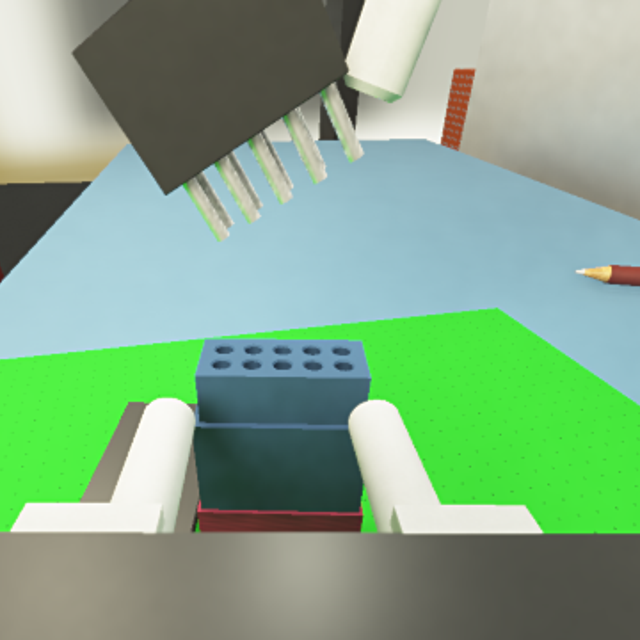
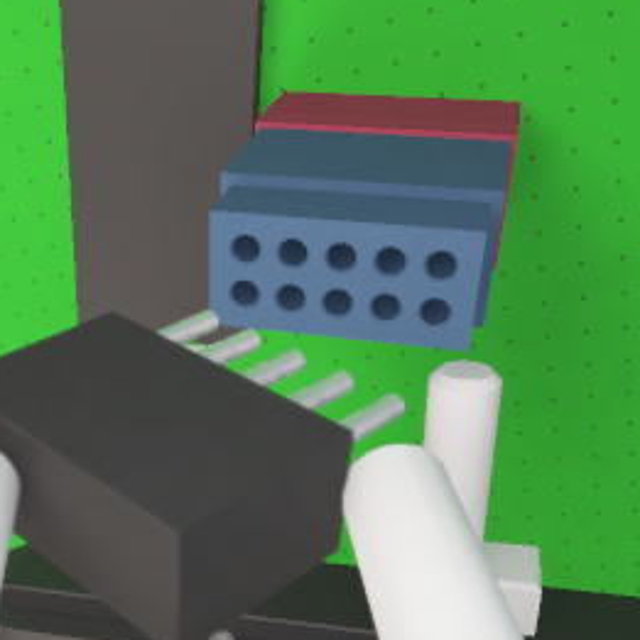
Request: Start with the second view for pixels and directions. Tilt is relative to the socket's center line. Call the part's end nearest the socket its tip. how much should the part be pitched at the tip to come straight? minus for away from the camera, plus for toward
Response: -11°
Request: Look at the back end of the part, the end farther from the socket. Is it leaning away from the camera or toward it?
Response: Away
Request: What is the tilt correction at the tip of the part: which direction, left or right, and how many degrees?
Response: Left, 28°
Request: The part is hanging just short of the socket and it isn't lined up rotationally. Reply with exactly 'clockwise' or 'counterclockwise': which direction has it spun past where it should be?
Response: clockwise
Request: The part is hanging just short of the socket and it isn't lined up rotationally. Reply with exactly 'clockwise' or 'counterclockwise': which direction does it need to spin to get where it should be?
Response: counterclockwise
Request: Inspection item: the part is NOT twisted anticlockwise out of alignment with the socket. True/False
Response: True
